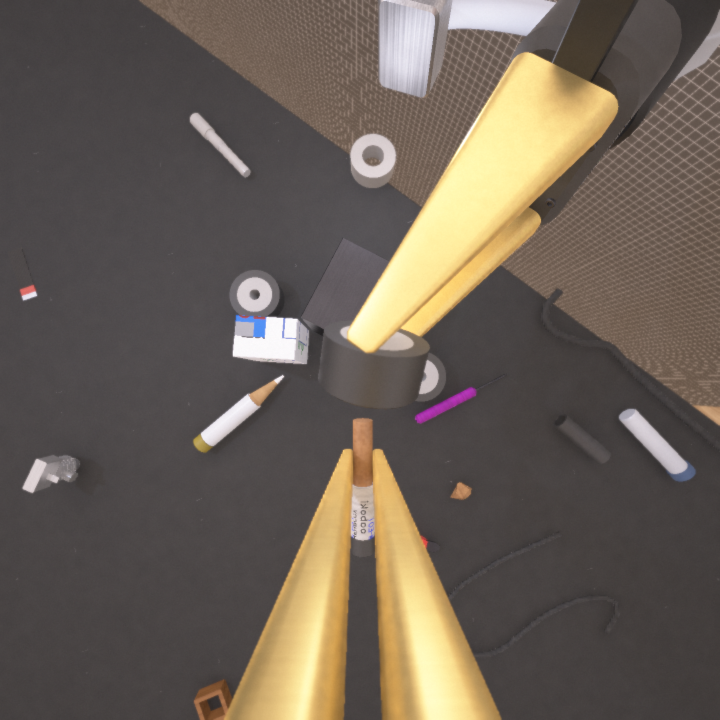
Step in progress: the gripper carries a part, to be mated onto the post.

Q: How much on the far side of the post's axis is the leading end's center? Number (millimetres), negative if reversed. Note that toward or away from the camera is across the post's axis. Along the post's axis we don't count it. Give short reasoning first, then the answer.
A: Leading end at [368, 384], post at [362, 420]
Gap along the axis ≈ 15.8 mm
Pushed straight on, it lands at [368, 423]
Its miss has a component of 3.1 px toward the camera
Scale that way ≈ 0.53 px/mm
Offset = 3.1 / 0.53 = 5.8 mm
Final answer: -5.8

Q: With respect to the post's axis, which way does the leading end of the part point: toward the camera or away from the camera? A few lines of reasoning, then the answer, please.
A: If it were straight, the part would be seen about 84° from end-on
It's seen about 65° from end-on
Its tail end leans 84 - 65 = 19° toward the camera, so its leading end points away from the camera
Final answer: away

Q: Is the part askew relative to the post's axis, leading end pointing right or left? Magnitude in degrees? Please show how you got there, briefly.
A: Leading end at [368, 384]
10 mm back along its center line: [372, 361]
If it were straight, that would be at [368, 359]
The difference has a component of 4.0 px right
At about 2.51 px/mm, that's 4.0 / 2.51 = 1.6 mm
Its tail end leans asin(1.6 / 10) = 9° that way, so its leading end points left
Final answer: left, 9°
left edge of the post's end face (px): [353, 420]
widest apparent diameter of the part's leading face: 101 px
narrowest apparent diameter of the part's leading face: 43 px
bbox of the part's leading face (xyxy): [318, 364, 418, 410]
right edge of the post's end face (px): [372, 420]
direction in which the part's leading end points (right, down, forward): [-0.16, 0.92, 0.36]
